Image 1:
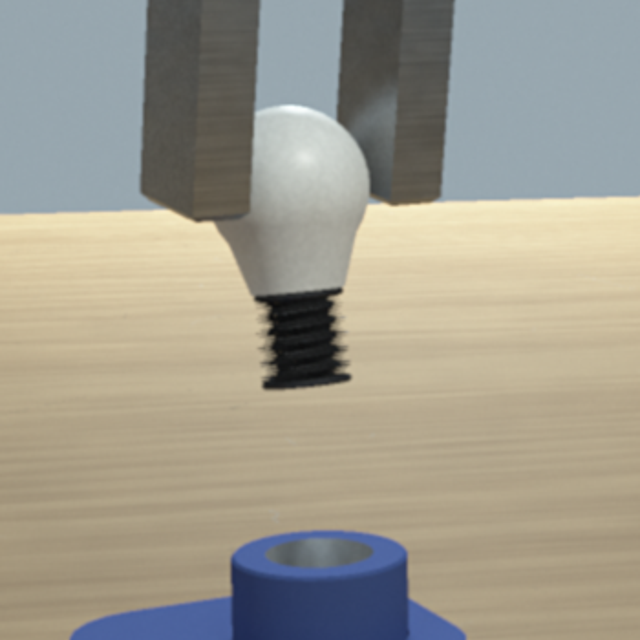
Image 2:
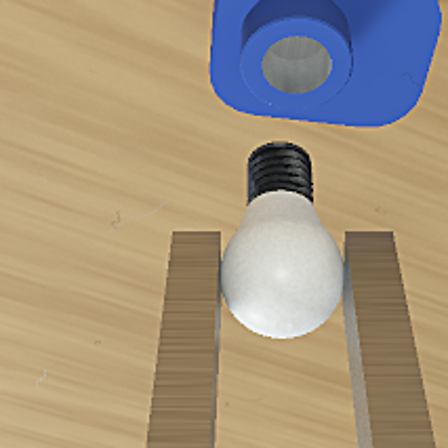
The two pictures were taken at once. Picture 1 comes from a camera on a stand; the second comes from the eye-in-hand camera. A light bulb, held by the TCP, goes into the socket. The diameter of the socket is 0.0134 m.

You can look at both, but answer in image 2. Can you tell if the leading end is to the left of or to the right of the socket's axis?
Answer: Left
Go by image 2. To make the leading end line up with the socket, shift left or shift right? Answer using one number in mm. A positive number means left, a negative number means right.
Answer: -4.1
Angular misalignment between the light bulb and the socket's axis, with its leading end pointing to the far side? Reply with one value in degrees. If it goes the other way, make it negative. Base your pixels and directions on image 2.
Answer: -9
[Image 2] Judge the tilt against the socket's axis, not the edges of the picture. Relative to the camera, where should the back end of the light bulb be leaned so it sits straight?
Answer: Toward the camera
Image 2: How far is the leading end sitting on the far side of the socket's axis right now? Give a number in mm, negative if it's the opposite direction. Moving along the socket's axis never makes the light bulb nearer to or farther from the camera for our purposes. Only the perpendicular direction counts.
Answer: 8.1
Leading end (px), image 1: [307, 385]
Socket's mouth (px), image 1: [319, 552]
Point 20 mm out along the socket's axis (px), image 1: [316, 393]
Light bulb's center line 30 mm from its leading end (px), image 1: [284, 150]
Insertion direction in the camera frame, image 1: [0.01, 0.99, 0.11]
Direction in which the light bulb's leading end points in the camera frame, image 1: [0.10, 0.99, -0.02]
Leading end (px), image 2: [279, 161]
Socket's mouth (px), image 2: [296, 65]
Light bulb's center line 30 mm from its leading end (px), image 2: [282, 298]
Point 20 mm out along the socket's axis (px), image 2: [300, 128]
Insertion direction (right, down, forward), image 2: [0.00, -0.60, 0.80]
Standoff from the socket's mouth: 19.3 mm
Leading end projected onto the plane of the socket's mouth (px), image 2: [277, 100]
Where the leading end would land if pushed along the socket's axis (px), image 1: [310, 533]
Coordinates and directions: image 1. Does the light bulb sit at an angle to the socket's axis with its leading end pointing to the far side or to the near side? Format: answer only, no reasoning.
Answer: Near side
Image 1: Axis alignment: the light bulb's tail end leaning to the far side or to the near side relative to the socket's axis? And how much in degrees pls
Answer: Far side, 8°
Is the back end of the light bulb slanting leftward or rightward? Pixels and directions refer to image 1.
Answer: It slants leftward.
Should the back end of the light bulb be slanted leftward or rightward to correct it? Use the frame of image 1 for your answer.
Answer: It should be slanted rightward.
